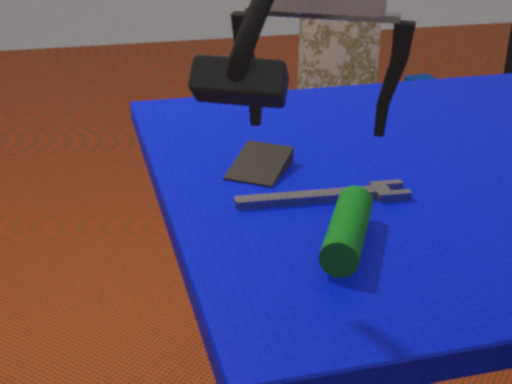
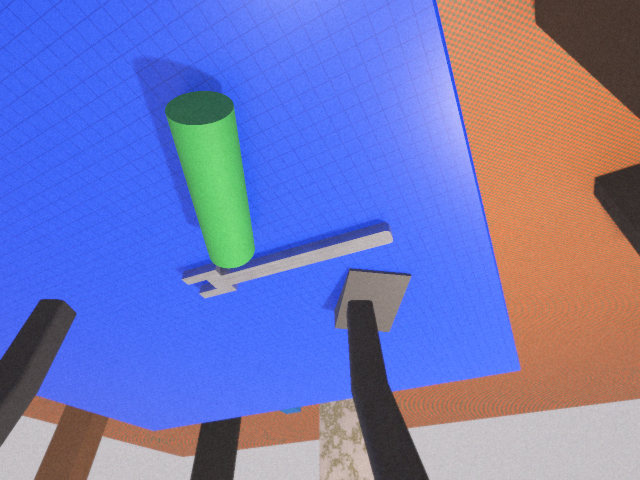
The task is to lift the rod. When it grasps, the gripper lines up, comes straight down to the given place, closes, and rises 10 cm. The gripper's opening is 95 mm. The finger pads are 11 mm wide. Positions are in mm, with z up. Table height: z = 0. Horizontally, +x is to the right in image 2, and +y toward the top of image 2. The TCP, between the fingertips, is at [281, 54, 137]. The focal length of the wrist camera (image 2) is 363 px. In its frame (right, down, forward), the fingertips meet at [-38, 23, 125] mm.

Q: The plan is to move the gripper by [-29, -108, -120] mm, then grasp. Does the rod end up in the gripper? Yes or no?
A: Yes
